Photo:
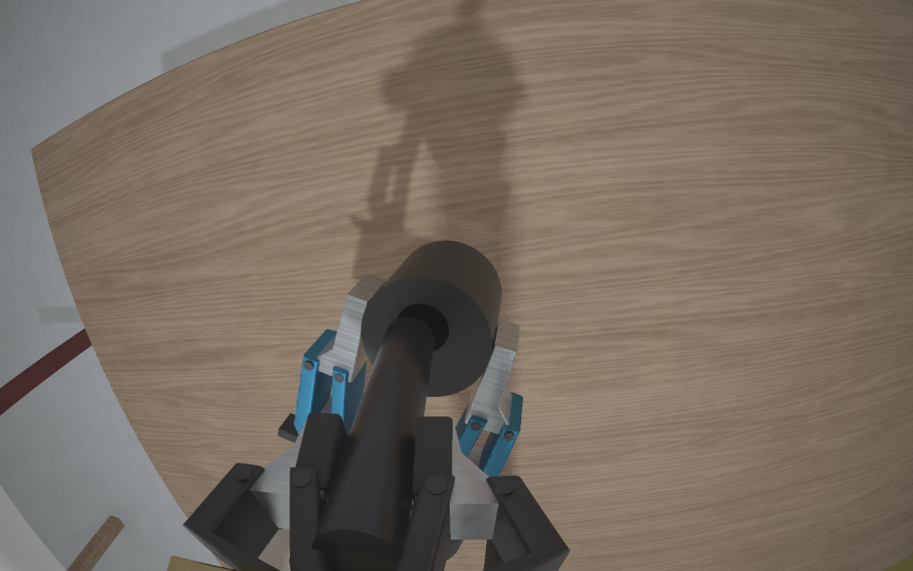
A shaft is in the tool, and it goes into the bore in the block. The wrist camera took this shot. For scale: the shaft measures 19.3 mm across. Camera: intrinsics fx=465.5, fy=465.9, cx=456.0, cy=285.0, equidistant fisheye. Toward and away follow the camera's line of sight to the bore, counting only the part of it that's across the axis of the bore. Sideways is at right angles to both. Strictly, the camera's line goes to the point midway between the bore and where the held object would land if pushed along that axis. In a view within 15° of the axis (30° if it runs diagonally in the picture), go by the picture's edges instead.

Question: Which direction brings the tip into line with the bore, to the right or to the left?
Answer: right
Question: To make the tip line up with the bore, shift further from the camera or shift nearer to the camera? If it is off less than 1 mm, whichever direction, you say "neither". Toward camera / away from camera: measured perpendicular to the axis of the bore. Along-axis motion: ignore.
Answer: nearer
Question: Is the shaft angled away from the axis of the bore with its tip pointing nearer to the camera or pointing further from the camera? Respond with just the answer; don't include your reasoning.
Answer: further
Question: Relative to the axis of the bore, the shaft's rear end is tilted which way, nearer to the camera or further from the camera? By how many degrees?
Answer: 3.8 deg nearer
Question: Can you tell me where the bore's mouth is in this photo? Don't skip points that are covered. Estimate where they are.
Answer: (422, 328)
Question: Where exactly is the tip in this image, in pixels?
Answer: (409, 340)
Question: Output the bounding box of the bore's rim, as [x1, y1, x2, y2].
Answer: [396, 303, 448, 352]
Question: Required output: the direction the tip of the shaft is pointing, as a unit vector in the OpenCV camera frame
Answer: [0.02, -0.35, 0.94]
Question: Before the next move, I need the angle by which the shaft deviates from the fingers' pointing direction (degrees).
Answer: 17.4
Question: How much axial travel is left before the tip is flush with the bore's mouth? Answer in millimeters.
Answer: 4.2 mm
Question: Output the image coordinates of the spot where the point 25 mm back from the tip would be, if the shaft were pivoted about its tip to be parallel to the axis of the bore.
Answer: (390, 373)
